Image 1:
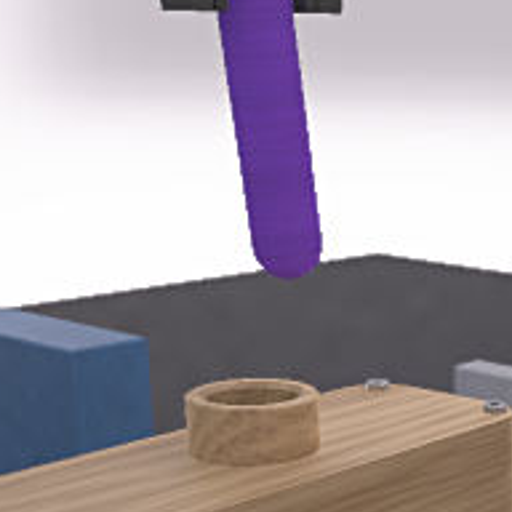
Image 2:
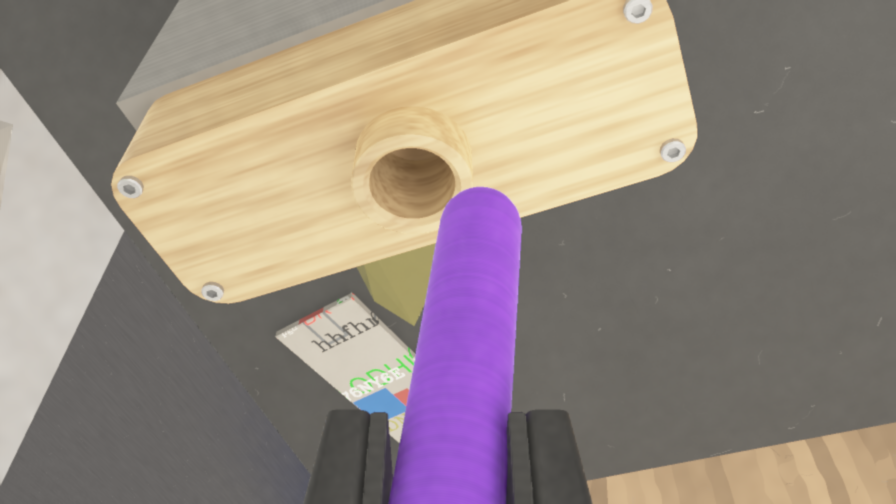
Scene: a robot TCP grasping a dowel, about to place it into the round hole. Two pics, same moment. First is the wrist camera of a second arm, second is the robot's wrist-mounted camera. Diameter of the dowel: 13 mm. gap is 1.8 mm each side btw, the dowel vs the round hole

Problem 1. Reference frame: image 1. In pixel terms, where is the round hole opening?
(252, 392)

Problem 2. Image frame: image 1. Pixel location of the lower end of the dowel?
(292, 277)

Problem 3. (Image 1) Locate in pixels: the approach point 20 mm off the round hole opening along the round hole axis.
(247, 281)

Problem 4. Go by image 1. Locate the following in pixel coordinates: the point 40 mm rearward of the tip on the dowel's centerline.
(261, 55)

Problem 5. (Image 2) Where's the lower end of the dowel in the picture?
(483, 203)

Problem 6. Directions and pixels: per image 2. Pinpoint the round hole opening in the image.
(412, 187)

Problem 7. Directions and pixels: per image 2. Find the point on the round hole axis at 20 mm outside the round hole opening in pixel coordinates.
(408, 256)

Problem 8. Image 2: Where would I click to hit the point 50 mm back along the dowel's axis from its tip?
(452, 457)

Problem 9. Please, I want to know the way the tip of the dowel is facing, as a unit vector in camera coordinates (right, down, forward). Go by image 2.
[0.10, -0.64, 0.76]

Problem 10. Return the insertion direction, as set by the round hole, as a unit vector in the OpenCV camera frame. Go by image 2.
[0.00, -0.65, 0.76]

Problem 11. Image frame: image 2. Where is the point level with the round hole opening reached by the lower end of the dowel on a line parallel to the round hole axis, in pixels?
(479, 143)

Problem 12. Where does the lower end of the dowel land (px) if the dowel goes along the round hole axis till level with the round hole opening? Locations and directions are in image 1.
(295, 374)

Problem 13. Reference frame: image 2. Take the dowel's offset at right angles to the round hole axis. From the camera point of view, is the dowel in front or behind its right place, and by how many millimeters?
In front, 10.0 mm

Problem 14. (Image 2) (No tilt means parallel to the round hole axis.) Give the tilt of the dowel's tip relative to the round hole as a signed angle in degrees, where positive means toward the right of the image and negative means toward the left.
+6.0°

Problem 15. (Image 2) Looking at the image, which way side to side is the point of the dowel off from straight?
Right

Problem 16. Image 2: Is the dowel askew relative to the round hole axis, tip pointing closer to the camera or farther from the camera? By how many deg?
Farther, 0.1 deg
